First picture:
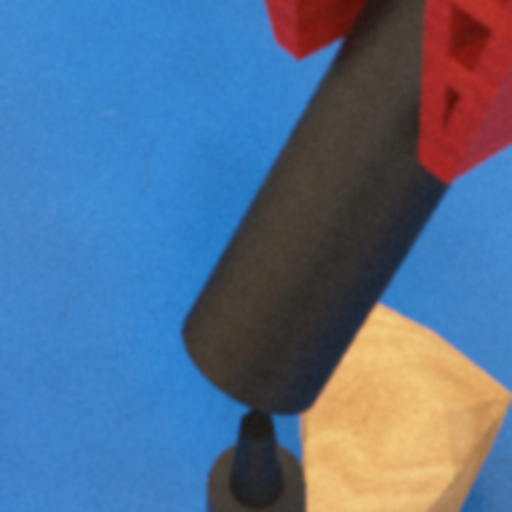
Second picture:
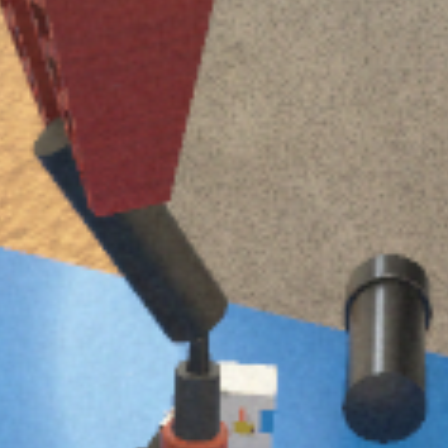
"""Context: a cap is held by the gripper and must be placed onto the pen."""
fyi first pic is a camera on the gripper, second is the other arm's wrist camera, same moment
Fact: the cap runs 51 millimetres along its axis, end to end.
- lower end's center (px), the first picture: [249, 361]
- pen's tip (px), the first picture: [256, 424]
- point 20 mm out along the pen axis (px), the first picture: [257, 299]
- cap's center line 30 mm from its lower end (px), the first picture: [394, 117]
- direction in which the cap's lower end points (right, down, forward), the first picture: [-0.45, 0.84, 0.31]
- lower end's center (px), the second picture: [197, 318]
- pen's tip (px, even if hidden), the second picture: [200, 326]
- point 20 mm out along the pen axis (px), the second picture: [203, 240]
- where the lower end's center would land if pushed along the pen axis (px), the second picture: [196, 335]
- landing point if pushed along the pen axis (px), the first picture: [249, 384]

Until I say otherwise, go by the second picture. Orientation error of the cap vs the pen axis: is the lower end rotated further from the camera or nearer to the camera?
further

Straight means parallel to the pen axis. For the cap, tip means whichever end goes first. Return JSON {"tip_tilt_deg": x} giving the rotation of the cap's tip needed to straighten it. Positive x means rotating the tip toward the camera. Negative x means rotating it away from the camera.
{"tip_tilt_deg": 10.4}

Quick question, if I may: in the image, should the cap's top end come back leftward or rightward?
It should come back 31.2° rightward.

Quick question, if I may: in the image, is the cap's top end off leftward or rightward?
It is off 31.2° leftward.

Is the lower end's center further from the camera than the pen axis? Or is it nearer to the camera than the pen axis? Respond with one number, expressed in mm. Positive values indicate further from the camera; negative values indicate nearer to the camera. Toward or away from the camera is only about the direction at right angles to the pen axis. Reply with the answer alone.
-4.6
